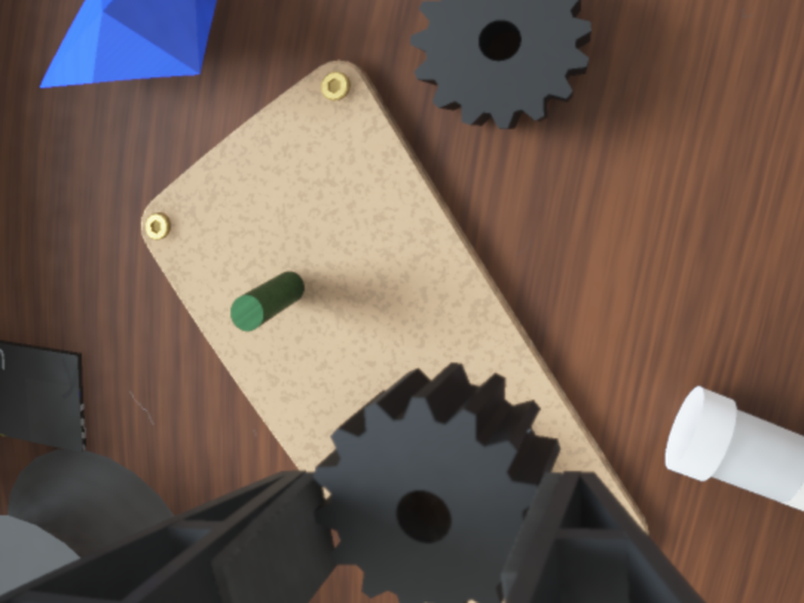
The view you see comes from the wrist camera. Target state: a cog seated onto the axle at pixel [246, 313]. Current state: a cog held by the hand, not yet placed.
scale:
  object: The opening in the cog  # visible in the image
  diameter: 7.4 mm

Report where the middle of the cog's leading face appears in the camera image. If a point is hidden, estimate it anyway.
(458, 467)
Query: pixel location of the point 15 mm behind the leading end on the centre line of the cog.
(427, 511)
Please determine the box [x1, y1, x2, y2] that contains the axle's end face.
[230, 295, 263, 331]
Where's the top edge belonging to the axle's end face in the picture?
(243, 295)
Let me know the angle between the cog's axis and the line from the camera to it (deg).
27°
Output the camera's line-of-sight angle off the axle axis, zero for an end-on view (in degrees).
27°
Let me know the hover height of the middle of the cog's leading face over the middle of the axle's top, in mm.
24.9 mm
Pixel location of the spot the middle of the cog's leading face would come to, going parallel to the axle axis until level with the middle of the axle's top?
(477, 409)
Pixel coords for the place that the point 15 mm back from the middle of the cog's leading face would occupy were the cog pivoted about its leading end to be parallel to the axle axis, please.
(442, 515)
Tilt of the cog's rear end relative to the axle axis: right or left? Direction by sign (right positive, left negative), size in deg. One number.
-7
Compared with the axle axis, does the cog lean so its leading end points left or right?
right
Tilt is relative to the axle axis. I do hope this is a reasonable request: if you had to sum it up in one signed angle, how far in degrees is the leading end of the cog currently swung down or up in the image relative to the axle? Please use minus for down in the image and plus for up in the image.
-2°
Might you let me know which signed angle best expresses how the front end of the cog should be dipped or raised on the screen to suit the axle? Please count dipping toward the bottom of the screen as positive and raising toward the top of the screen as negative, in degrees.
-2°
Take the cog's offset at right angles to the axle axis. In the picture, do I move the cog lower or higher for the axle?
Move it higher in the picture.
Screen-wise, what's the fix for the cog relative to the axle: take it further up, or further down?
Take it further up on the screen.
